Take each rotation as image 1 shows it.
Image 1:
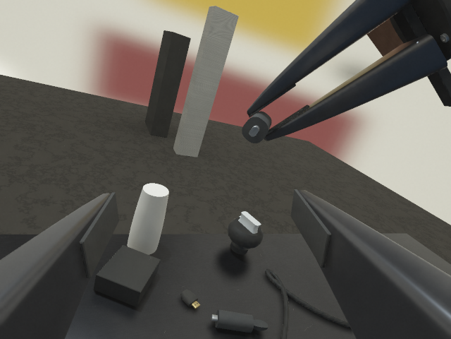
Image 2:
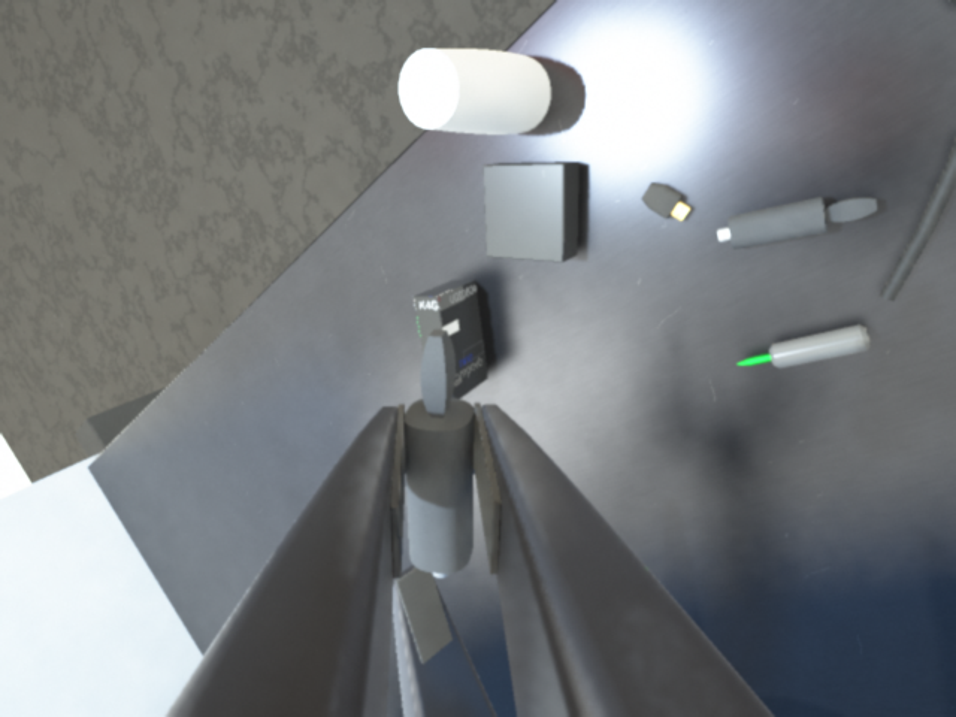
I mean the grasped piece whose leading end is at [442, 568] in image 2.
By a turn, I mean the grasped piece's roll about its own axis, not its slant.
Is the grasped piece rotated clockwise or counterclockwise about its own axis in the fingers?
Counterclockwise
